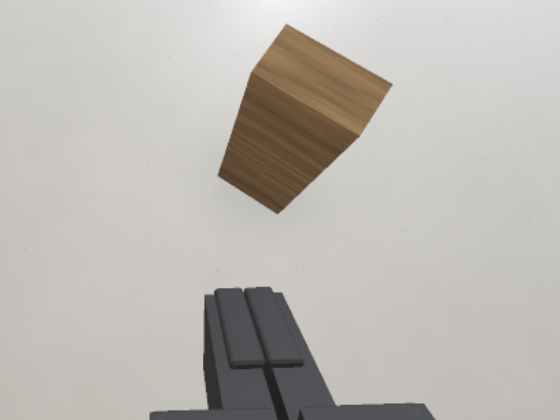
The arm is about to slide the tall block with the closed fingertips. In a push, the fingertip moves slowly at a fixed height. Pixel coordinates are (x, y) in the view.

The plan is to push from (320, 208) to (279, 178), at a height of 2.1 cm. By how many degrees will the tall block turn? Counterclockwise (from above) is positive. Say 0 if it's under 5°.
0
